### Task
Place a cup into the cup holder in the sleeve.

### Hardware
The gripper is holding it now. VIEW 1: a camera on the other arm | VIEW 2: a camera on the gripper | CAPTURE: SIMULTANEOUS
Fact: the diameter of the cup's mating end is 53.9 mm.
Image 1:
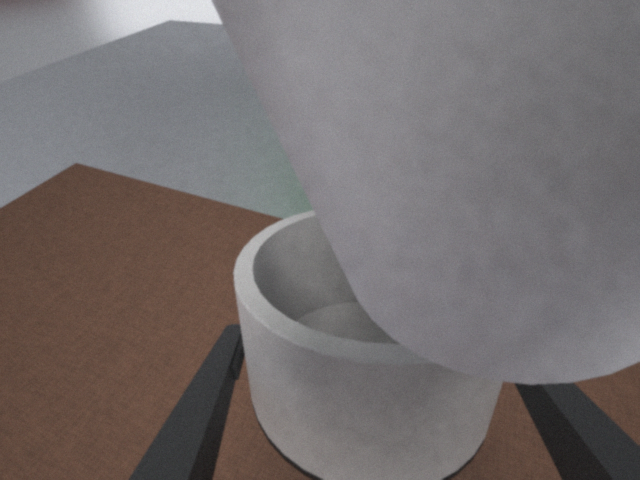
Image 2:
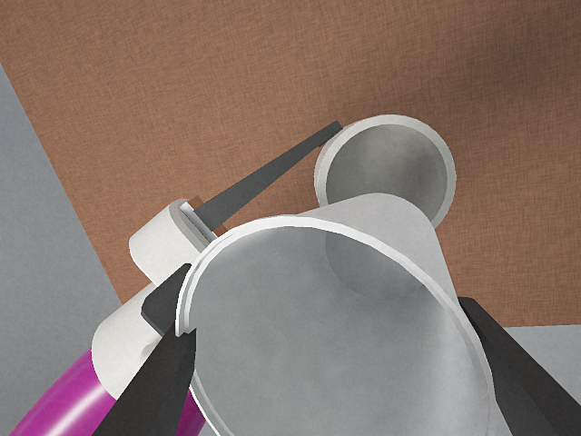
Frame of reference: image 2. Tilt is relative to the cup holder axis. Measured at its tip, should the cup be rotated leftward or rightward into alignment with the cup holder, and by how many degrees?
Leftward, 22°
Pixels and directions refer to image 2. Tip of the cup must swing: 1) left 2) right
1
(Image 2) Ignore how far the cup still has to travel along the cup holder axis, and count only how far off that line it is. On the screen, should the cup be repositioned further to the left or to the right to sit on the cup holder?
It should be repositioned further to the right.
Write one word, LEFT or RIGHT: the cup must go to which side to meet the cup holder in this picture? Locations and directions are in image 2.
RIGHT
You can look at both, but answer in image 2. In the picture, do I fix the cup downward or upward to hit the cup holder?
Fix it upward in the picture.
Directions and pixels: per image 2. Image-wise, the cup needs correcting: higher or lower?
Higher
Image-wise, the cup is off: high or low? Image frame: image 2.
Low
